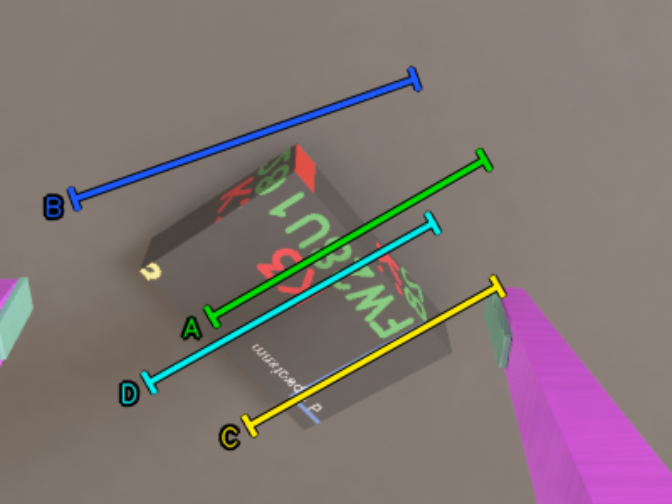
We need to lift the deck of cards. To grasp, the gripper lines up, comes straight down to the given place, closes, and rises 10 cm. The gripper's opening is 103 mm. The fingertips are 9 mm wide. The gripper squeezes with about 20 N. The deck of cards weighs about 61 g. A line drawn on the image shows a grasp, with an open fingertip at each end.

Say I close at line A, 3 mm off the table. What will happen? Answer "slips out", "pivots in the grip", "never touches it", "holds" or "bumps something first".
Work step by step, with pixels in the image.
Open fingertips: [211, 316] and [484, 159]
Way in: clear.
The fingers overlap it by 13 mm from their tips.
Width at the pads: 58 mm
Once gripped, the pads press on it head-on.
Weight: about 61 g
Center of mass: [300, 295], 6 mm horizontally from the middle of where it's gripped
The pads can hold that.
Answer: holds
